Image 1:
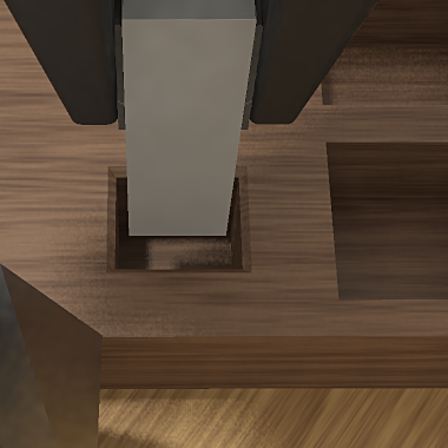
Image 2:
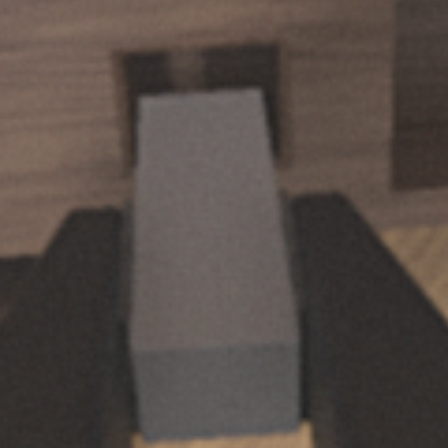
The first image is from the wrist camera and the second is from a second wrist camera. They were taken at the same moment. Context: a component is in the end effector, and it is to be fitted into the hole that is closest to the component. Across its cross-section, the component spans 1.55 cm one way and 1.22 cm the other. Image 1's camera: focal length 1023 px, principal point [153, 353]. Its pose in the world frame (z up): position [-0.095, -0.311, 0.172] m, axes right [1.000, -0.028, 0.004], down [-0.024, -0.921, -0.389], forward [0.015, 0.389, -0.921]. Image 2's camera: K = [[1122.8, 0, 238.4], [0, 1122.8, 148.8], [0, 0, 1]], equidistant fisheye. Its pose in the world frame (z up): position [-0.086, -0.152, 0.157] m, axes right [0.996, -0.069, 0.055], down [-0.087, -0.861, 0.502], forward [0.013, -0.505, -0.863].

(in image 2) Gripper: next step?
It's lined up and straight, so guide it straight in.
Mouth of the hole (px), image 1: [178, 218]
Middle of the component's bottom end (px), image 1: [177, 203]
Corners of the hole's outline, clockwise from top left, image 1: [115, 172], [239, 172], [243, 265], [114, 265]
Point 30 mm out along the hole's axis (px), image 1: [184, 108]
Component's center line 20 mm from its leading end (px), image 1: [180, 130]
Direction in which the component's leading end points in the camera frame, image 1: [-0.01, 0.39, 0.92]
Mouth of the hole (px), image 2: [204, 111]
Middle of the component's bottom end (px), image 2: [202, 134]
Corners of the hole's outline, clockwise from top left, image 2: [120, 57], [280, 47], [283, 163], [132, 173]
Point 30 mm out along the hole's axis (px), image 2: [212, 237]
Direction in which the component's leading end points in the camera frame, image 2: [-0.06, -0.50, 0.86]
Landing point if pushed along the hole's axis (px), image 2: [201, 114]
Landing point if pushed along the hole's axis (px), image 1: [176, 220]
